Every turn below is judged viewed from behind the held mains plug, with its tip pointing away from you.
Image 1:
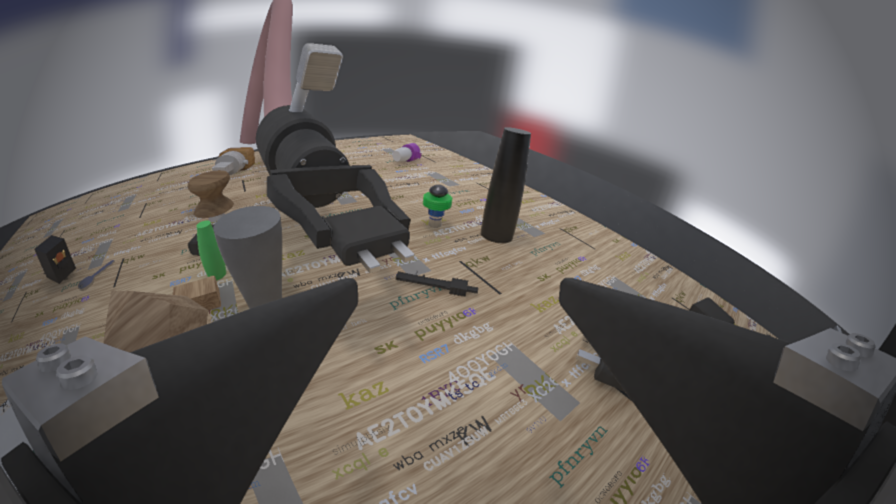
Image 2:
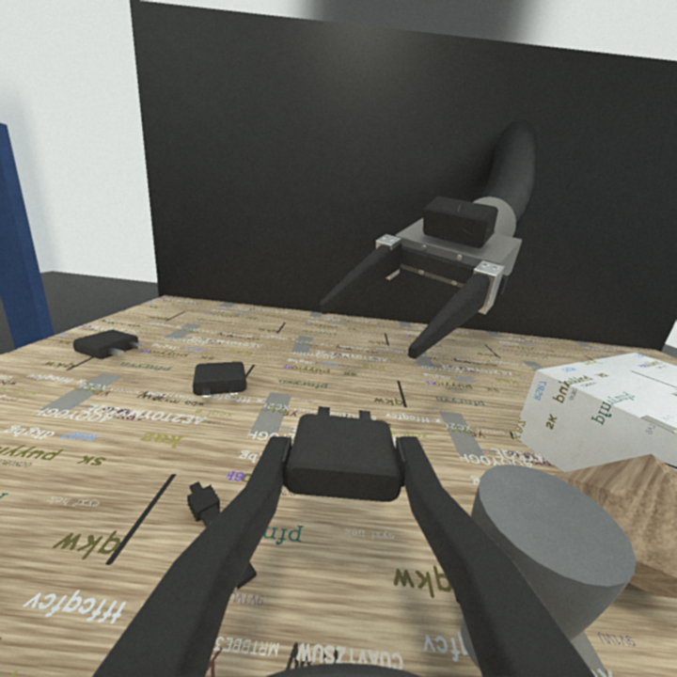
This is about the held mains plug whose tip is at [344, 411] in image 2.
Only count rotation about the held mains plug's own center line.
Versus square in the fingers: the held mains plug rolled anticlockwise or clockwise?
Clockwise
